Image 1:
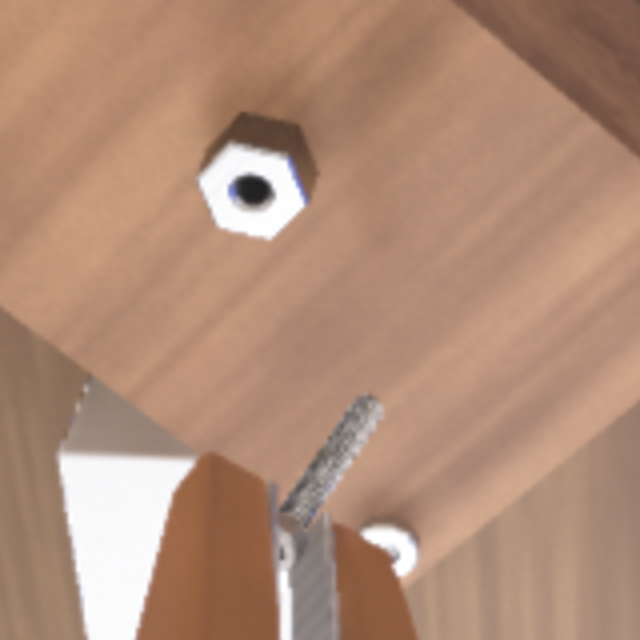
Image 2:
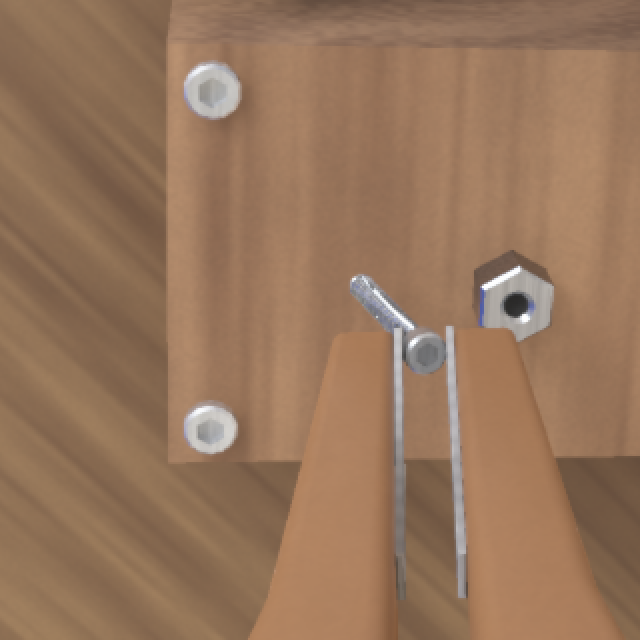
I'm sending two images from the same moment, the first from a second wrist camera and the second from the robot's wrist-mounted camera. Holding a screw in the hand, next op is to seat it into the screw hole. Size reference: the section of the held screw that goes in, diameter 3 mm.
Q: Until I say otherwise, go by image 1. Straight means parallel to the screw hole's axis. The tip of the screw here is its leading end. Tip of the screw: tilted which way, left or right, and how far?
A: 13.1° to the right
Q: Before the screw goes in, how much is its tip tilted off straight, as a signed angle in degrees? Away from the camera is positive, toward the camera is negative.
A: +1.5°
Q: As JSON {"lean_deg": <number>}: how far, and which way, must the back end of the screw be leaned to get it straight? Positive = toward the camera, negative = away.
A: {"lean_deg": -1.5}
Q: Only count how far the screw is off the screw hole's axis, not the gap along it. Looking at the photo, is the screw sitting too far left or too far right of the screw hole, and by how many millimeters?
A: Too far right, 15.5 mm
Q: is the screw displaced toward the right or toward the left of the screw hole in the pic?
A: toward the right
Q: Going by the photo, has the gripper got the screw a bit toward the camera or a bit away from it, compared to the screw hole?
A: A bit away from the camera, 14.6 mm.
